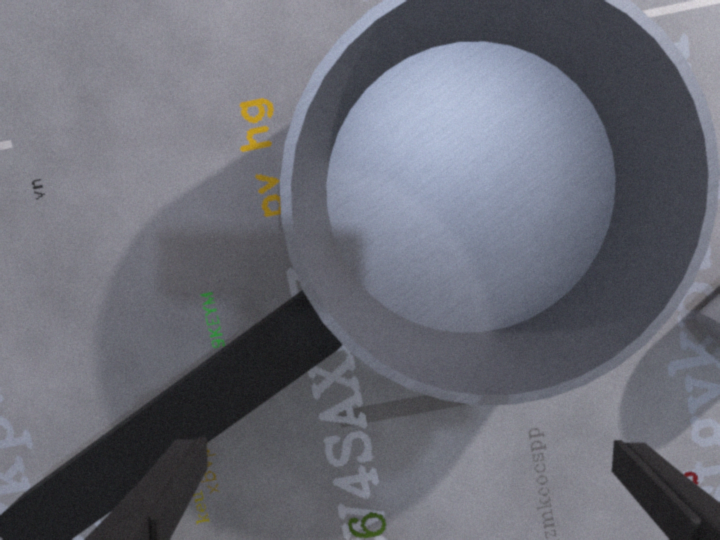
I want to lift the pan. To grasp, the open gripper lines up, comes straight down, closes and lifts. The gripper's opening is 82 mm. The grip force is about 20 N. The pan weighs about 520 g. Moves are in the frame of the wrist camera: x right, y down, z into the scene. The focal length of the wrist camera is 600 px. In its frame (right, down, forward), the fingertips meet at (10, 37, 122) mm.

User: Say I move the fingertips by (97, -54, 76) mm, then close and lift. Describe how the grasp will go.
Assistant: It swings in the fingers, since they grip too far from its center of mass.
